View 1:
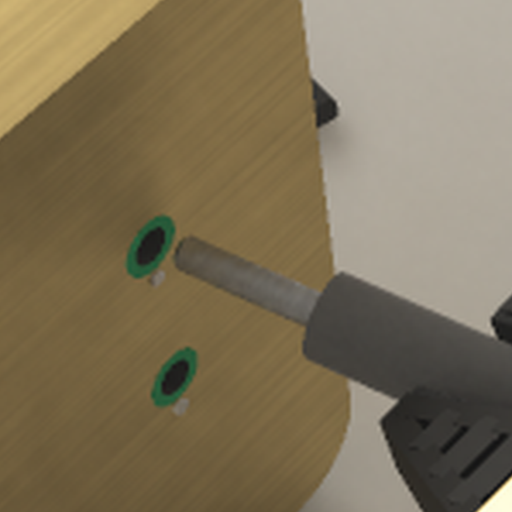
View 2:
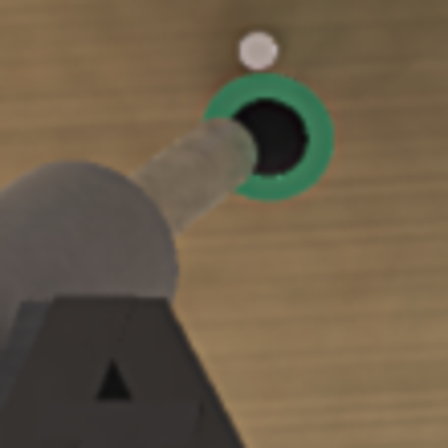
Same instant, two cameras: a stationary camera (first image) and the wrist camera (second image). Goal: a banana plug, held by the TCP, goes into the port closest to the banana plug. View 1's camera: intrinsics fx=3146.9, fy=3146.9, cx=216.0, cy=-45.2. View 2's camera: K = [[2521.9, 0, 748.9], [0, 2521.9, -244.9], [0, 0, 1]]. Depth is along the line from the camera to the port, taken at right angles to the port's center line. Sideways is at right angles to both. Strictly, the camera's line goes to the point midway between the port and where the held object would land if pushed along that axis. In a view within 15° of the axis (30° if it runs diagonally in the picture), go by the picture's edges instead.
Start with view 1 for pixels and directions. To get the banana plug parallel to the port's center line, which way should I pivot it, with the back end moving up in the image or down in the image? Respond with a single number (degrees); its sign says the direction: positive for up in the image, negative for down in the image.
-8
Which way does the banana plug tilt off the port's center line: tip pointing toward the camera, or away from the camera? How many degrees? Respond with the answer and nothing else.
Toward, 8°
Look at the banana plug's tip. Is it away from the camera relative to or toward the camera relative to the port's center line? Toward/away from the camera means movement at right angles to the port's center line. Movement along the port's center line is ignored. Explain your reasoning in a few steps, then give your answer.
View 1: tip at (180, 250), port at (150, 246)
View 2: tip at (225, 149), port at (267, 137)
Let g be the gap along the axis, d the offset away from view 1's camera, and s the offset downward in view 1
s ≈ -1.3 mm
In view 1 it looks 3.0 mm out along the axis: 0.86 g + 0.51 d = 3.0
In view 2 it looks -1.7 mm across the axis (right is positive): -0.88 d + 0.48 s = -1.7
Solving: g = 2.8 mm, d = 1.2 mm
So: Away
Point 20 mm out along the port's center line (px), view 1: (291, 336)
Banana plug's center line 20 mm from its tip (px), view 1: (343, 323)
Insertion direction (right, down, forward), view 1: [-0.74, -0.41, 0.53]
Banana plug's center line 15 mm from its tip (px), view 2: (107, 239)
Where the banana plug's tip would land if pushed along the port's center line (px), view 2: (236, 132)
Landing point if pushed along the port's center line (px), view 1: (161, 238)
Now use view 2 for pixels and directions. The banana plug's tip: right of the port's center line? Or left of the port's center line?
Left
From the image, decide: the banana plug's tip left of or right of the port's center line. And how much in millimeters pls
Left, 1.6 mm
